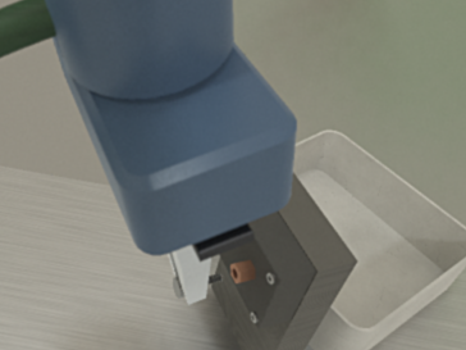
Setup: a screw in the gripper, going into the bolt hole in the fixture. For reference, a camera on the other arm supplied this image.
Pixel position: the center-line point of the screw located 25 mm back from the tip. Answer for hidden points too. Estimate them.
[181, 286]
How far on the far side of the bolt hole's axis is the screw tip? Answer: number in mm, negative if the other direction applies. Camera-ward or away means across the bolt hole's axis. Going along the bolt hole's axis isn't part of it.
0.0
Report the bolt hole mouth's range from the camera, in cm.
33.3 cm
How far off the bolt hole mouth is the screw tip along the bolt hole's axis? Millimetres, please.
9.2 mm
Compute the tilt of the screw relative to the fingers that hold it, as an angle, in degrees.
76°
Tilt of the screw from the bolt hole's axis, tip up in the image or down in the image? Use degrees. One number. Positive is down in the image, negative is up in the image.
0
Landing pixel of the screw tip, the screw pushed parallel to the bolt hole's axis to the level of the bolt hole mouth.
[234, 273]
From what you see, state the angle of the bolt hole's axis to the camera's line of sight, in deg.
66°
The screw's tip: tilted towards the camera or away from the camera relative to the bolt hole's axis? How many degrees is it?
0°
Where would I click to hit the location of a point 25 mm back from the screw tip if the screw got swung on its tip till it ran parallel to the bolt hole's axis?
[181, 286]
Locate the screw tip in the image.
[220, 277]
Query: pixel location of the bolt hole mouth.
[234, 273]
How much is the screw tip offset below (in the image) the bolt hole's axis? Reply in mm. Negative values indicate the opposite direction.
0.0
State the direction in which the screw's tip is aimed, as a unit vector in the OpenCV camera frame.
[0.94, -0.17, 0.29]
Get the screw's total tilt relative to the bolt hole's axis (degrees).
0°
